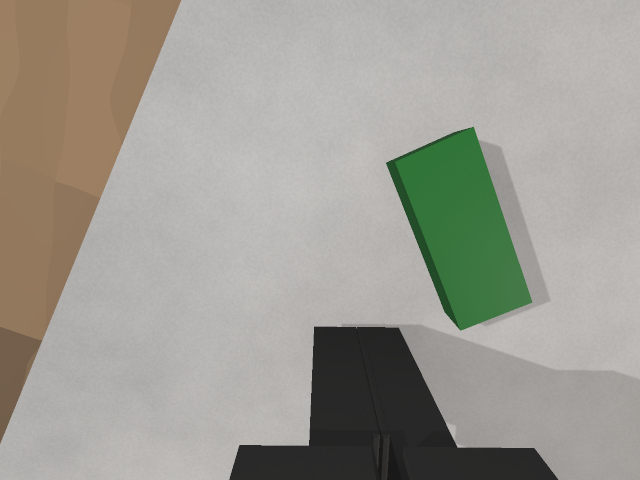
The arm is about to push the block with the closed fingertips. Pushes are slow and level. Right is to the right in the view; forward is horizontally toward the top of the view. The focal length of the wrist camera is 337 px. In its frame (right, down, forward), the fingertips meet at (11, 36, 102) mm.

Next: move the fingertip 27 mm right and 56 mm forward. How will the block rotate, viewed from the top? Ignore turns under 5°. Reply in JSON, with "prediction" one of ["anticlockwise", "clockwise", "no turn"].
{"prediction": "clockwise"}

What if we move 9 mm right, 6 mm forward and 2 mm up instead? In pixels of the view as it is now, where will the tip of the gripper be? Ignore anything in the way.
(385, 345)
